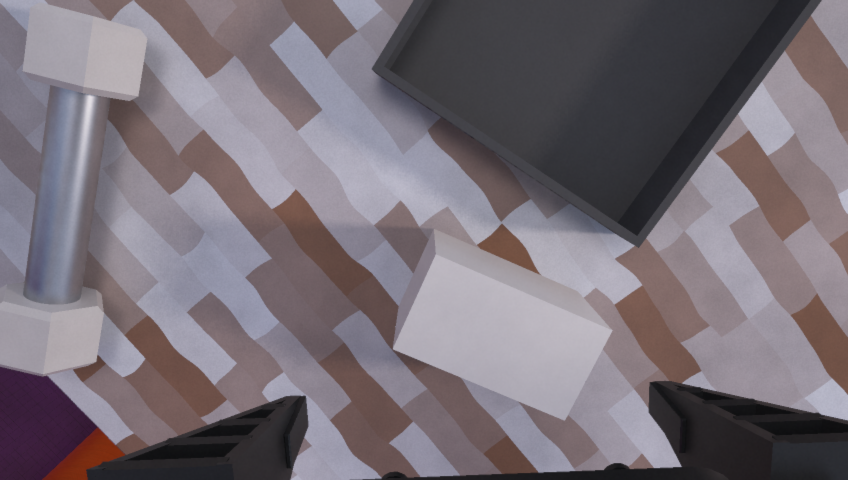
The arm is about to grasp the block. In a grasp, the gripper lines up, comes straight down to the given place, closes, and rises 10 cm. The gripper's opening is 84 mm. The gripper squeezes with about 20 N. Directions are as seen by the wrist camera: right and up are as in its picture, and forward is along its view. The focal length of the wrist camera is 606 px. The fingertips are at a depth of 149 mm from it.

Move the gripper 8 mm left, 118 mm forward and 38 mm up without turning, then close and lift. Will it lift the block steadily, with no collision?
No

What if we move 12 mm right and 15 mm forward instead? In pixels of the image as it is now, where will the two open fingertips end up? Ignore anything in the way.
(363, 395) and (673, 383)
